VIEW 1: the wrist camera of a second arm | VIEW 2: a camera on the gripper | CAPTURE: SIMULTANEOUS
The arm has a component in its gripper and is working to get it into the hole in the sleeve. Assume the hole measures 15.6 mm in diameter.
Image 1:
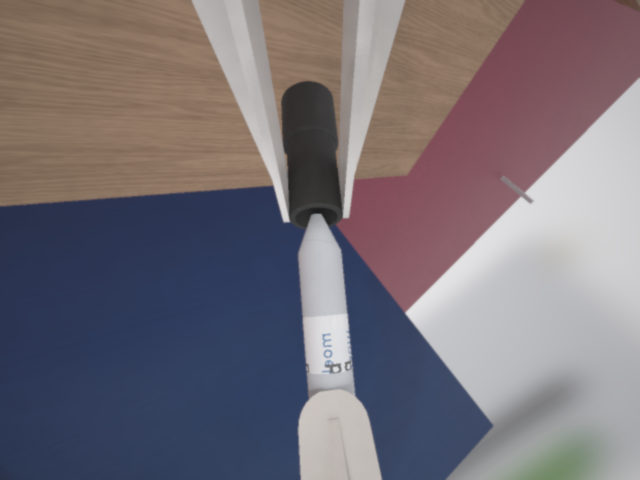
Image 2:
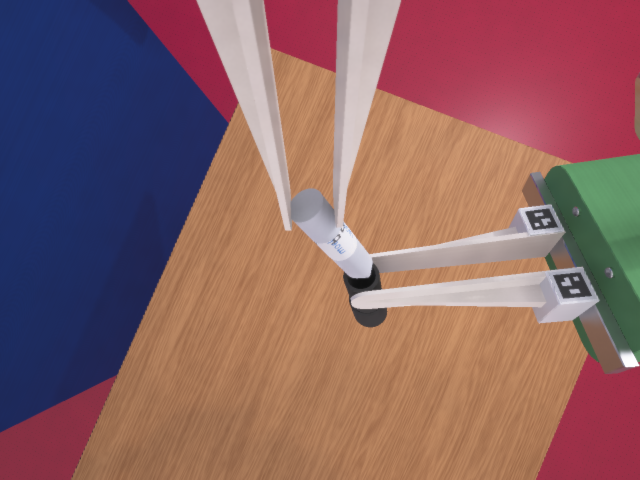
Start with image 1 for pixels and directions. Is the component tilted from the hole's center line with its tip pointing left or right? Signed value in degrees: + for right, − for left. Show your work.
Tip at [316, 215]
50 mm back along its center line: [328, 362]
If it were straight, that would be at [328, 363]
The difference has a component of 1.1 px right
At about 3.21 px/mm, that's 1.1 / 3.21 = 0.3 mm
Its tail end leans asin(0.3 / 50) = 0° that way
Answer: 0

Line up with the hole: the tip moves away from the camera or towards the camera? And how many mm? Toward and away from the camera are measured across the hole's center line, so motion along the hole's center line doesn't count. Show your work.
Image 1: tip at [316, 215], hole at [316, 218]
Image 2: tip at [367, 274], hole at [361, 275]
Let g be the gap along the axis, d the offset away from image 1's camera, and s the offset to the right in image 1
s ≈ 0.1 mm
In image 1 it looks -1.0 mm out along the axis: 0.88 g + 0.48 d = -1.0
In image 2 it looks 3.2 mm across the axis (right is positive): -0.99 d - 0.12 s = 3.2
Solving: g = 0.6 mm, d = -3.2 mm
Answer: away, 3.2 mm

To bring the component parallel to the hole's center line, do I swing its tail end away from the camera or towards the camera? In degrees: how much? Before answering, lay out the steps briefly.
If it were straight, the component would be seen about 61° from end-on
It's seen about 75° from end-on
Its tail end leans 75 - 61 = 14° away from the camera, so its tip points towards the camera
Answer: towards, 14°
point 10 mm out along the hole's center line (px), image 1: [318, 243]
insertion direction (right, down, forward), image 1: [-0.07, -0.91, 0.41]
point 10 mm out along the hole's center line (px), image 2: [359, 267]
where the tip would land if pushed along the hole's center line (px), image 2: [367, 274]
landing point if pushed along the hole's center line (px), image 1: [316, 213]
